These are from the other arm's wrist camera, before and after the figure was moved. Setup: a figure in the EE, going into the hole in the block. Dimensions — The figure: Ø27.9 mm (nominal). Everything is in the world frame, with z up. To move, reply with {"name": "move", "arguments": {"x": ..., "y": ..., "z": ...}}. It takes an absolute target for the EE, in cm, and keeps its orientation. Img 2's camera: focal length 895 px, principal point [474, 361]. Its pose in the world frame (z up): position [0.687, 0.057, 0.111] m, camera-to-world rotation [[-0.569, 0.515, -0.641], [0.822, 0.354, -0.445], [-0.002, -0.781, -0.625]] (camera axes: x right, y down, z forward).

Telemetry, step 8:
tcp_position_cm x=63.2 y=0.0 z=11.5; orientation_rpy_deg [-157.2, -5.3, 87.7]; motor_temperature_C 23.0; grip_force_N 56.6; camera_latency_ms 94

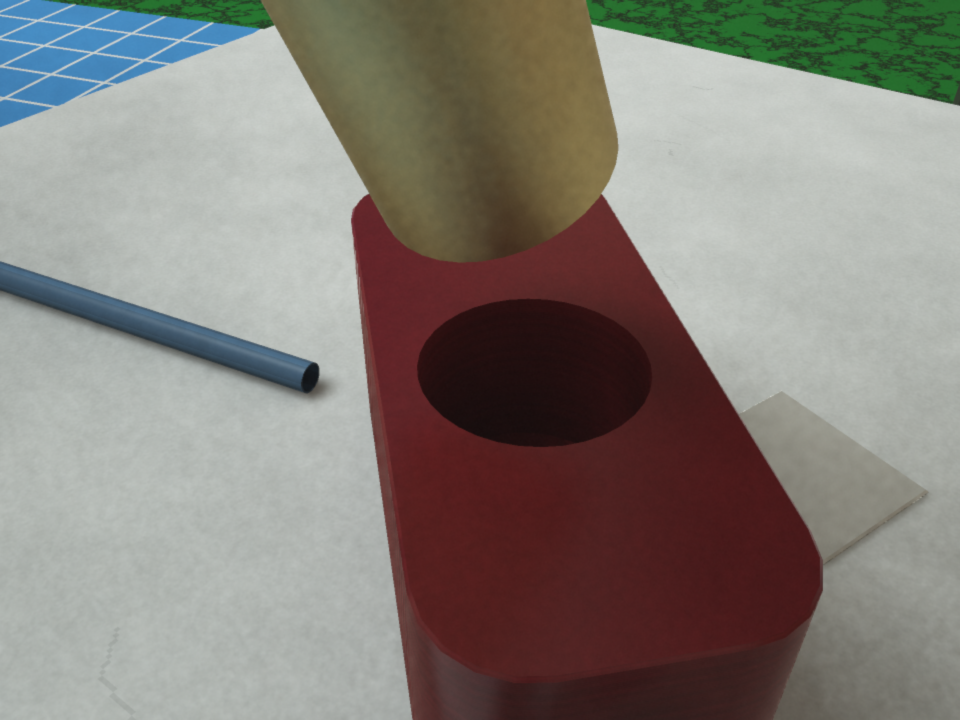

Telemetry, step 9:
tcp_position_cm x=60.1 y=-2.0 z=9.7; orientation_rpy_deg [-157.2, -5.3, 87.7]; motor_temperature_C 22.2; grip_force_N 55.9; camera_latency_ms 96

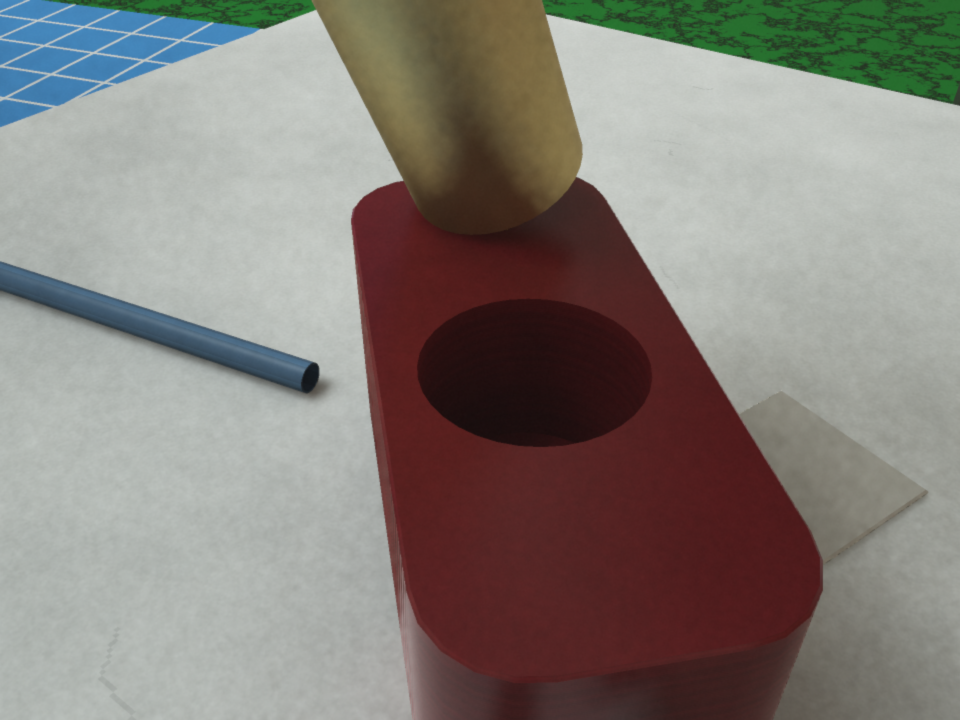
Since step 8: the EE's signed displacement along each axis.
x=-3.1 y=-2.0 z=-1.8
